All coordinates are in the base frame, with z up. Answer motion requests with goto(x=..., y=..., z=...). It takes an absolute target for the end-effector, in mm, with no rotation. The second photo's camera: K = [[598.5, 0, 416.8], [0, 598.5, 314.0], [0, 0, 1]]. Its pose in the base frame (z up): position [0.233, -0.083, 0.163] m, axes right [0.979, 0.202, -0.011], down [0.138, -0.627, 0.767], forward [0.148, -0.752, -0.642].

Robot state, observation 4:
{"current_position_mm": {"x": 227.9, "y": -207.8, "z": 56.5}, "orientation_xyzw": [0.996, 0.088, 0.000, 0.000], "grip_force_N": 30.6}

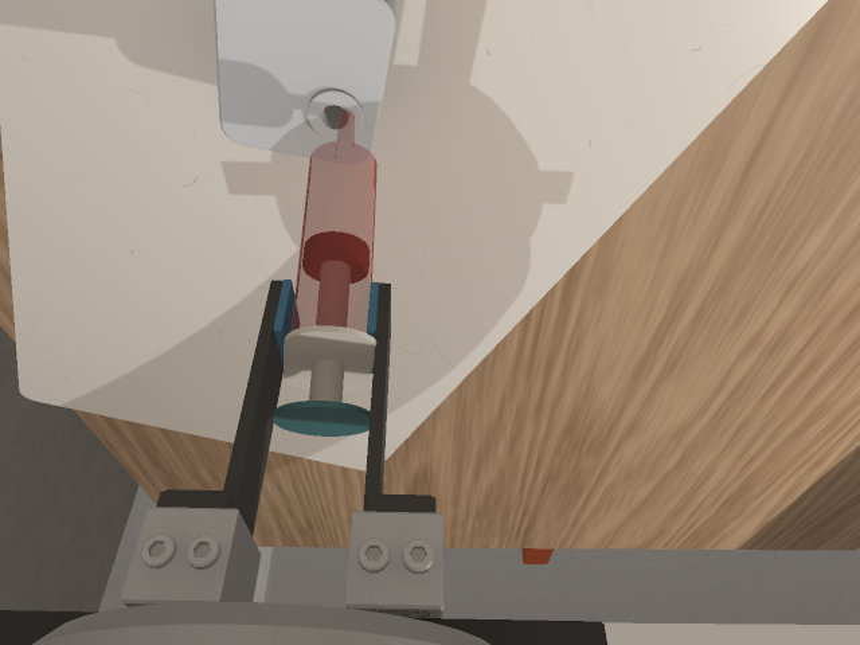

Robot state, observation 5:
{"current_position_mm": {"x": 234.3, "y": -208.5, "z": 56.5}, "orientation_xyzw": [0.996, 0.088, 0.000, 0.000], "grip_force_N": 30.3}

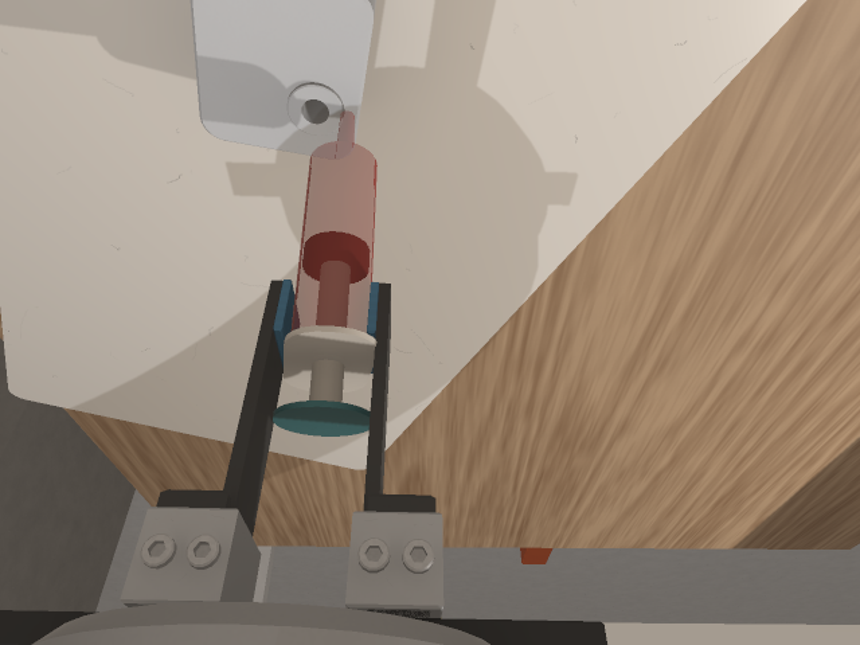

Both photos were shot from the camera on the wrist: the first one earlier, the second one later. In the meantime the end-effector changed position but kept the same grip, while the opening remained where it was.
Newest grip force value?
30.3 N
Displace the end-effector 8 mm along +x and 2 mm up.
goto(x=242.3, y=-208.5, z=58.5)
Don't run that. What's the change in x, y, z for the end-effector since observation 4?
{"x": 6.4, "y": -0.7, "z": 0.0}
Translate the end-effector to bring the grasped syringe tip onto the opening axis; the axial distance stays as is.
goto(x=223.9, y=-210.1, z=56.5)
